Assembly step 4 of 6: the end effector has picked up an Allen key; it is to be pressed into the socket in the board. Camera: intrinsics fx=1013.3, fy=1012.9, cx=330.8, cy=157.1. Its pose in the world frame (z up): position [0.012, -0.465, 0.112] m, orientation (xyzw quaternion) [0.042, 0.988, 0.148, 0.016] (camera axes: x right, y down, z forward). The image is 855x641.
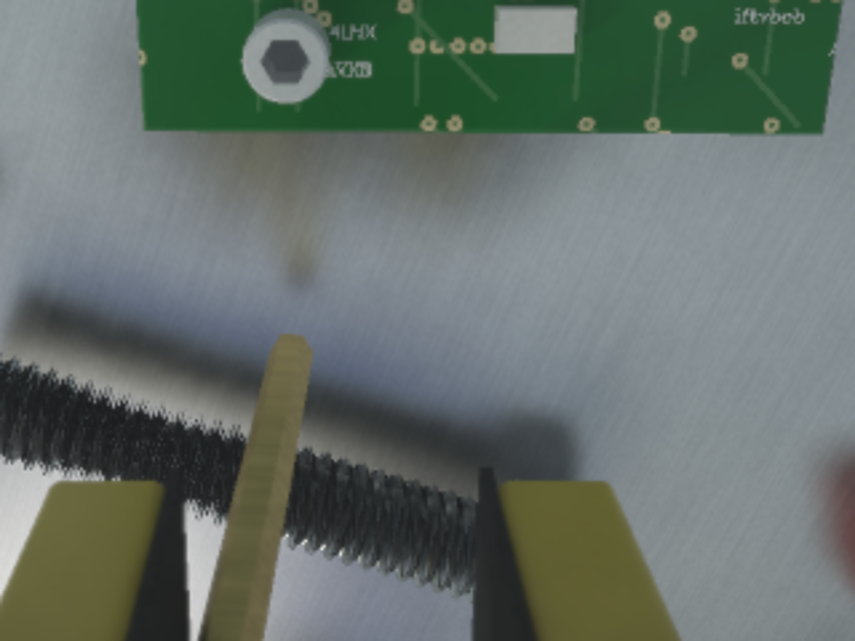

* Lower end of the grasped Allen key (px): (292, 349)
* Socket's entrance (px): (285, 61)
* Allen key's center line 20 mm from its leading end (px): (269, 458)
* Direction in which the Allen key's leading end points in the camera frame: [0.07, -0.32, 0.94]
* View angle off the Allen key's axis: 30 degrees
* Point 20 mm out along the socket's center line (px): (270, 110)
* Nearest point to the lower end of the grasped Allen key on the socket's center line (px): (285, 62)
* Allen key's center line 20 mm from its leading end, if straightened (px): (280, 452)
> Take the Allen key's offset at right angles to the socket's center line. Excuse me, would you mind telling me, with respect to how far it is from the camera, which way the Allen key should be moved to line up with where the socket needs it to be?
Nearer the camera
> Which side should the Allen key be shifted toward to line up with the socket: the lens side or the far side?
the lens side
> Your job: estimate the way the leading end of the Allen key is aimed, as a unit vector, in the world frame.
[-0.05, -0.03, -1.00]
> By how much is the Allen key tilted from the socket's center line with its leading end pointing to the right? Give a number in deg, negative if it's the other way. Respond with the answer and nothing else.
3
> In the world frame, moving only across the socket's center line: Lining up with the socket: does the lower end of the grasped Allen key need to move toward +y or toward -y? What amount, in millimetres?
32.5 mm -y
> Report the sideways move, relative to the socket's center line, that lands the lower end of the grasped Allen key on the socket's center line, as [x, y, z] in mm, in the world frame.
[-2.5, -32.5, 0.0]
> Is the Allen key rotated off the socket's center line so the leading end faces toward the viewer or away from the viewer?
Toward
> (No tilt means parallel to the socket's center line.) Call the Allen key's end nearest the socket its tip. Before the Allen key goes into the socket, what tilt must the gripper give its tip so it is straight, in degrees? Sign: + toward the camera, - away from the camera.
-2°
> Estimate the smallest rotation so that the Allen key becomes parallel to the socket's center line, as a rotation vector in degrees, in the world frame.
[2, -3, 0]
